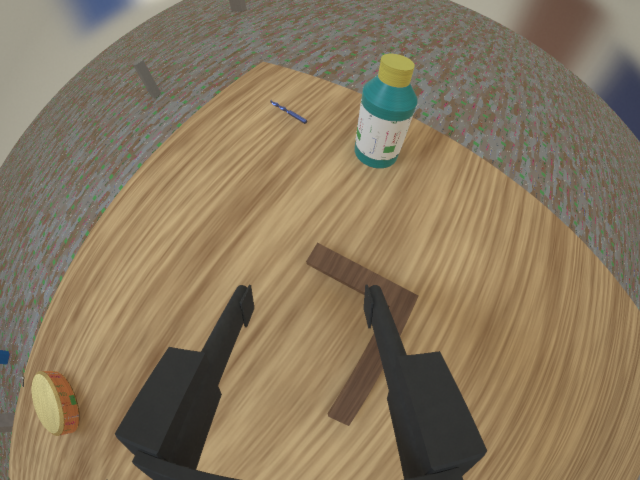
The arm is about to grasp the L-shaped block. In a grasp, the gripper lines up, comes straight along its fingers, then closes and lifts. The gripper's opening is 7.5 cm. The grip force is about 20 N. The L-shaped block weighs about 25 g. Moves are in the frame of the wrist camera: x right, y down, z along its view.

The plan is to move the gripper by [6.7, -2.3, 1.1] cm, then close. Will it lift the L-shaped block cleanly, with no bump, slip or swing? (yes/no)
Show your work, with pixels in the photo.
Open fingertips: [350, 262] and [447, 259]
Their height above the table: 5.1 cm
Way in: clear.
Between the pads: nothing. They close 5.4 cm to the side of it.
Answer: no
